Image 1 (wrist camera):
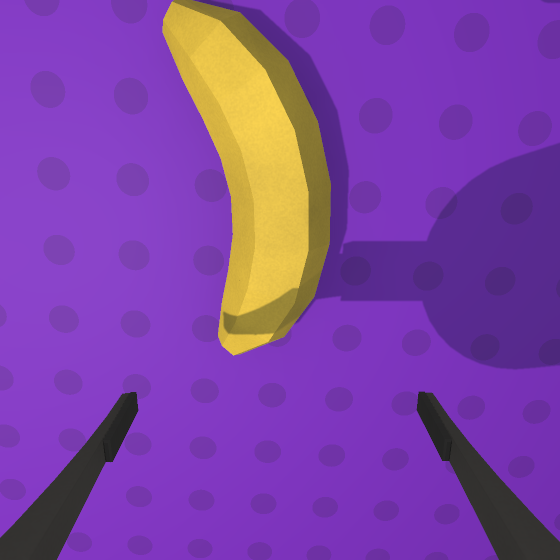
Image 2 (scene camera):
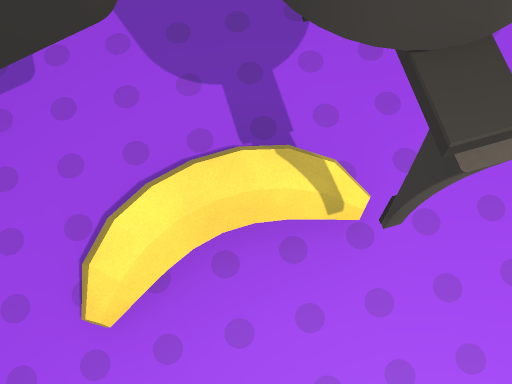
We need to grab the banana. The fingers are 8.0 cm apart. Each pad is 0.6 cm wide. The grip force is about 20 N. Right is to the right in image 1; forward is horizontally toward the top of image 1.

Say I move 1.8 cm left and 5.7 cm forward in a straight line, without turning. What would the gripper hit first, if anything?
Nothing
